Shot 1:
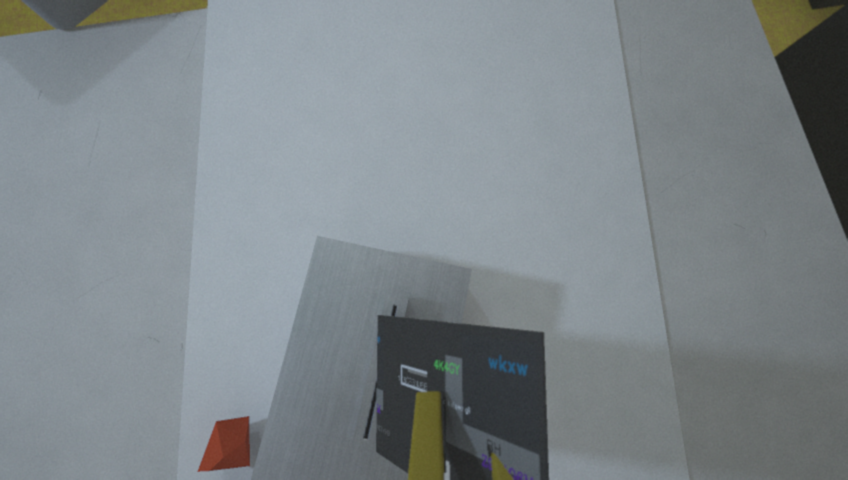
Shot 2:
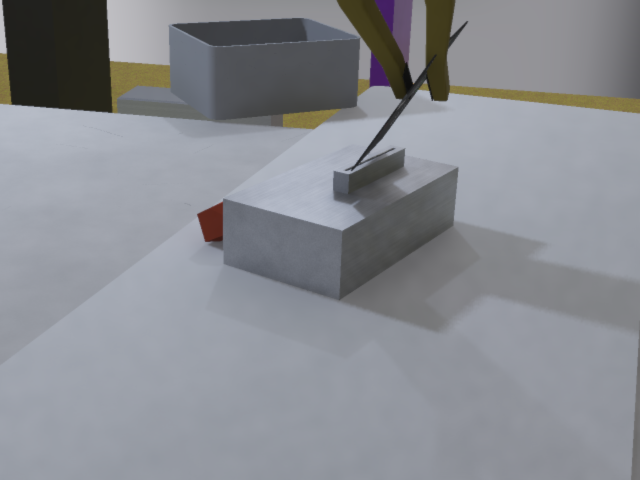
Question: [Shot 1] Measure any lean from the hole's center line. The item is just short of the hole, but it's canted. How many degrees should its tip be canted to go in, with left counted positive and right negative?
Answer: -32°

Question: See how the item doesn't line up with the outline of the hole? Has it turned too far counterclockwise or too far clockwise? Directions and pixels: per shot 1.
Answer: counterclockwise

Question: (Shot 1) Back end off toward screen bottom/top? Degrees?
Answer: Toward screen bottom, 4°

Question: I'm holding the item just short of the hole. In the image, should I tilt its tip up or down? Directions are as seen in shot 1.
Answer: Down

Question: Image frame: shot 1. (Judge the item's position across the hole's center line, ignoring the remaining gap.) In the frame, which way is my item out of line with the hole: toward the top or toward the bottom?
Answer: bottom

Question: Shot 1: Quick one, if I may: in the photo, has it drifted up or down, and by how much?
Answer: Down, 4.2 mm

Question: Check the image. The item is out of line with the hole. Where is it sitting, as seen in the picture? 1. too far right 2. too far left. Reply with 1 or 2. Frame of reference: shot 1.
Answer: 2

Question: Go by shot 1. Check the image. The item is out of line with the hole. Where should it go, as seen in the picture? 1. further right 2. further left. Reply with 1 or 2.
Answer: 1
